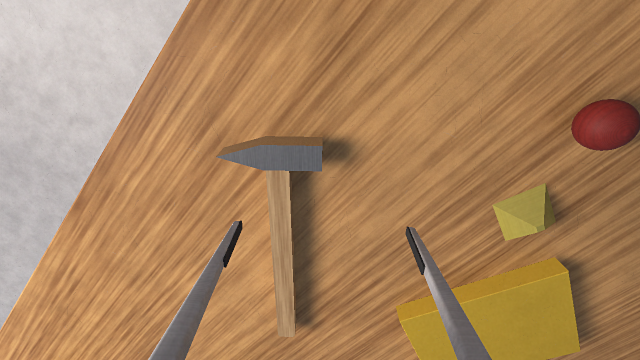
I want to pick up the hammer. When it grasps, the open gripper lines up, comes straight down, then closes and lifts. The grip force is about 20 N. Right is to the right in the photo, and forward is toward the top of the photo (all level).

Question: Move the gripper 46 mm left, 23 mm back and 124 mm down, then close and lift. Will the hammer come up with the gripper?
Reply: Yes.

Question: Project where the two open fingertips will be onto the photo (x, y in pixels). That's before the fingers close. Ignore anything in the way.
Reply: [229, 168] and [323, 171]

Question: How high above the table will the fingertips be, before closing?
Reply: 10 mm
